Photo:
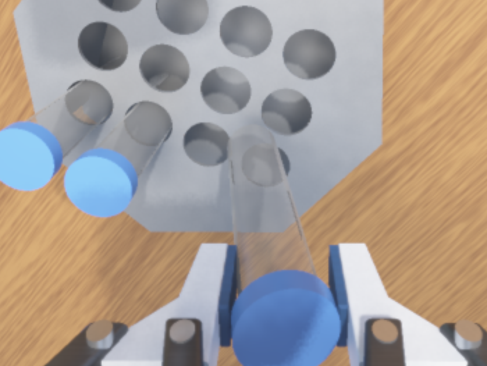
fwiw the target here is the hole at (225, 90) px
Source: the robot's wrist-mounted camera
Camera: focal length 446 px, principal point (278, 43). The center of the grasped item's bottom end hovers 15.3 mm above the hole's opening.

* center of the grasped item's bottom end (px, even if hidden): (251, 146)
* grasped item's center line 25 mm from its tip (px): (258, 182)
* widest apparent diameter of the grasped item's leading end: 44 px
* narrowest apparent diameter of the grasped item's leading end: 39 px
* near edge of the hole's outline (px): (233, 68)
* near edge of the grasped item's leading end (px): (258, 126)
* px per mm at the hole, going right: 2.5
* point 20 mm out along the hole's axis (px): (215, 111)
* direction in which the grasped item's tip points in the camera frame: [-0.15, -0.24, 0.96]
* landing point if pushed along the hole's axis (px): (256, 127)
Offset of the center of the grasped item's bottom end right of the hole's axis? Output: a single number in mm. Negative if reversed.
+16.7
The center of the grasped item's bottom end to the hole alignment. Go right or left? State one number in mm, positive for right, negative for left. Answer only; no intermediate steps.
-16.7
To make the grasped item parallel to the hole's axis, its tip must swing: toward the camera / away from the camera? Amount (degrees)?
6 degrees toward
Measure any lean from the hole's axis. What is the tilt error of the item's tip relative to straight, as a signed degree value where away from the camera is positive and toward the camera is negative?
+6°
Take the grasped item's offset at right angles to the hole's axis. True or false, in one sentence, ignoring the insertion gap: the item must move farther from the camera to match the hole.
False, it must not move farther from the camera.
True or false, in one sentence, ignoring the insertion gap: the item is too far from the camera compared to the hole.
True, it is too far from the camera.
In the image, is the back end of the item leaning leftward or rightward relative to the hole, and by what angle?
Rightward, 11°
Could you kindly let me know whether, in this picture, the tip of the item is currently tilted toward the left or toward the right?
The tip is tilted toward the left.
